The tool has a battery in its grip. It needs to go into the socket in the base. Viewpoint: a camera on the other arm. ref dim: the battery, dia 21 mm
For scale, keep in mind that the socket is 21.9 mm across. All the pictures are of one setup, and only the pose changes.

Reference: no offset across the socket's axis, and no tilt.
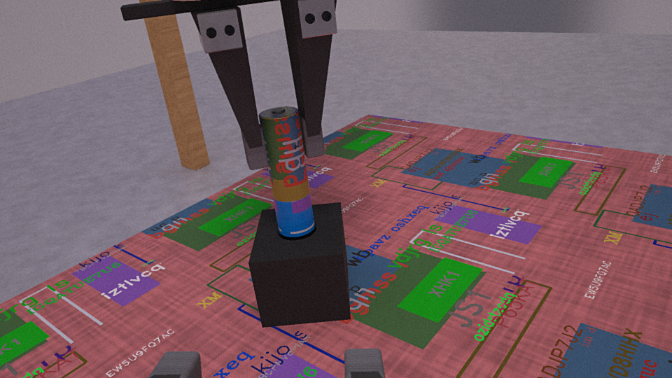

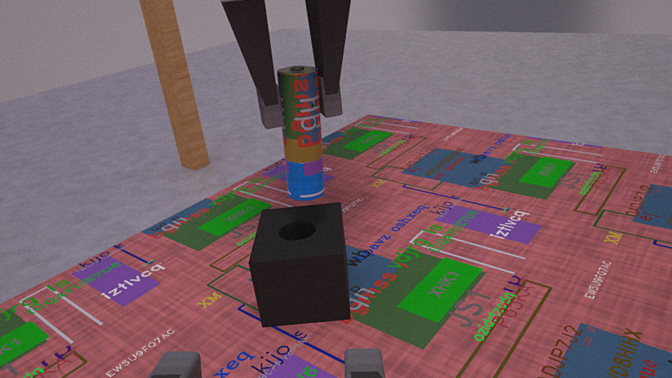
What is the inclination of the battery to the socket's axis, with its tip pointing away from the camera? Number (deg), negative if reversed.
-1

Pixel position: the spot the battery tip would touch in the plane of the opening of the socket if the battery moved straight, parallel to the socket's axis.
x=311, y=225

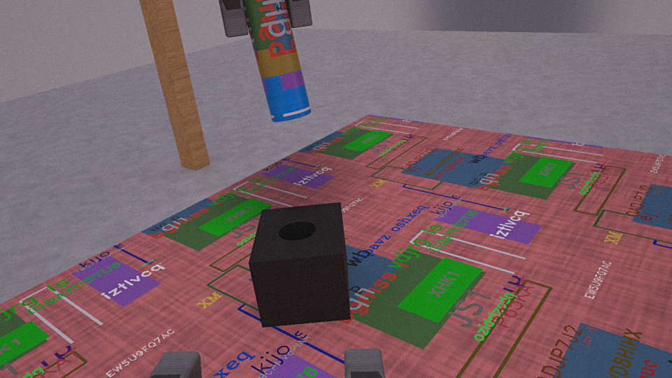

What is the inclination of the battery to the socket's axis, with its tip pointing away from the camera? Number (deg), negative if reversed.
-9

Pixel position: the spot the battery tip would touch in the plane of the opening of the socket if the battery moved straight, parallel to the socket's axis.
x=308, y=229

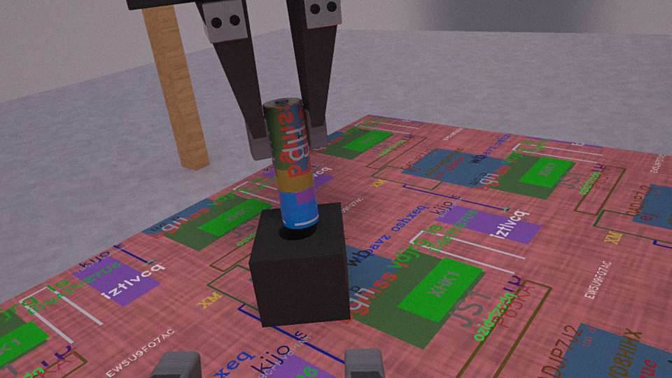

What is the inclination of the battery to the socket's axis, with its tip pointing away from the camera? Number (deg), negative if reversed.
-3

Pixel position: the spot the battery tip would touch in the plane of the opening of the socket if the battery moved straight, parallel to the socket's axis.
x=302, y=228

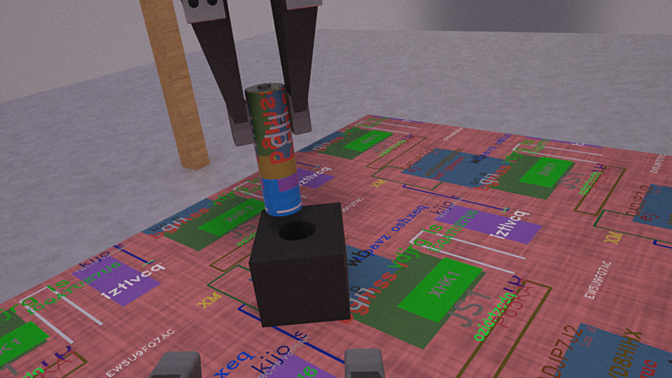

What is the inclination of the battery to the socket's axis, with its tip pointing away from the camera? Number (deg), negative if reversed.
-1

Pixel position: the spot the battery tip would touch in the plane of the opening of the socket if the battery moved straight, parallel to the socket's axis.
x=287, y=229

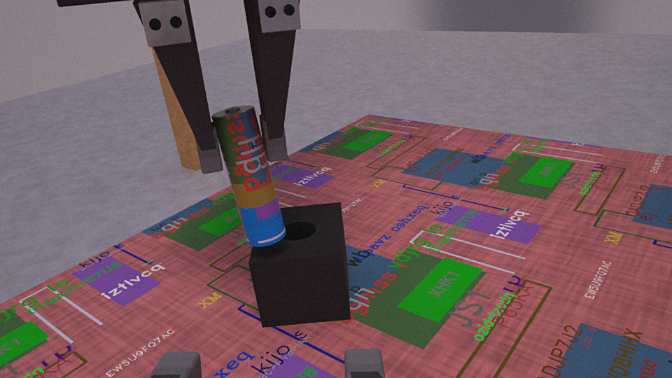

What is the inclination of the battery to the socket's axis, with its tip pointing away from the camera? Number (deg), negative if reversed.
-5

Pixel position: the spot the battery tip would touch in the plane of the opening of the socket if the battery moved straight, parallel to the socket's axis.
x=269, y=252

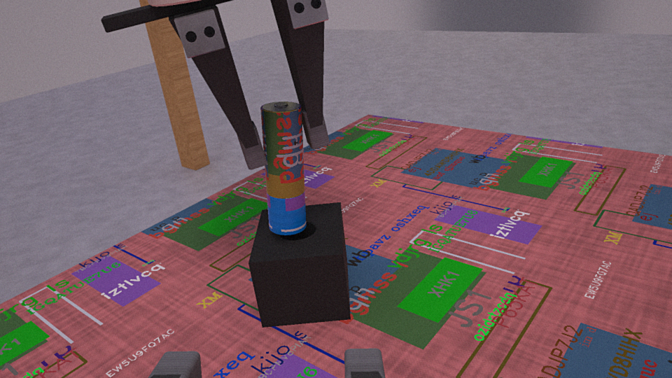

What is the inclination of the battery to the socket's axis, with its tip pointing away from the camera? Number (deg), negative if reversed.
0

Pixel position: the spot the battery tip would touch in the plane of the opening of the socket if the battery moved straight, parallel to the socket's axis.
x=289, y=234

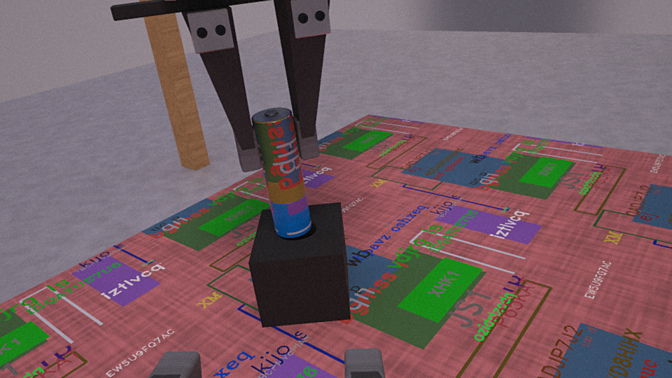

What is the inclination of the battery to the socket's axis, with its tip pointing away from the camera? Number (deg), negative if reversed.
3

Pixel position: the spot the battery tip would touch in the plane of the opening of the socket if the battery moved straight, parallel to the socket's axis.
x=294, y=230
